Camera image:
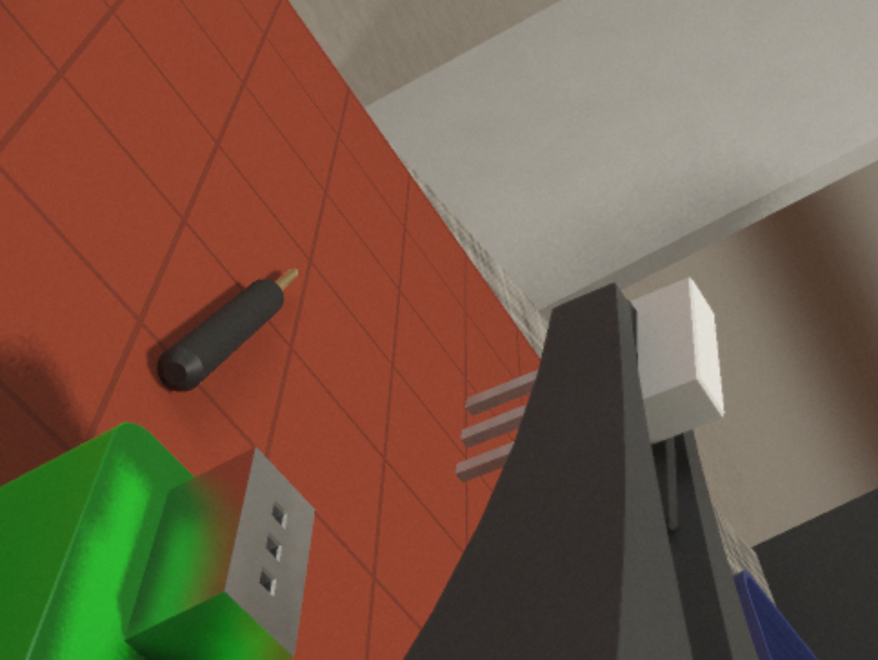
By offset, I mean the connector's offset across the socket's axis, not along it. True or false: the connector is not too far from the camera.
False
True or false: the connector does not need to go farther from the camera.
True
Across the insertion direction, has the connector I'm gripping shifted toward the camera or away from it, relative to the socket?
It has shifted away from the camera.
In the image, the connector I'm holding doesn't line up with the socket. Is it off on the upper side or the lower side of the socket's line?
upper
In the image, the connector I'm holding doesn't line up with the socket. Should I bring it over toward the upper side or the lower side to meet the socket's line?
lower
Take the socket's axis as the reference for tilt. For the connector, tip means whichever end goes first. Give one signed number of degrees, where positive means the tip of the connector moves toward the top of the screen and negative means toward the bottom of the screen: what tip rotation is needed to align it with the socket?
-5
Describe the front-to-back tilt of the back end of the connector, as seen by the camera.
Leaning toward the camera
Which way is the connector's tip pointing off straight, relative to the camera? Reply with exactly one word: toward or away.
away
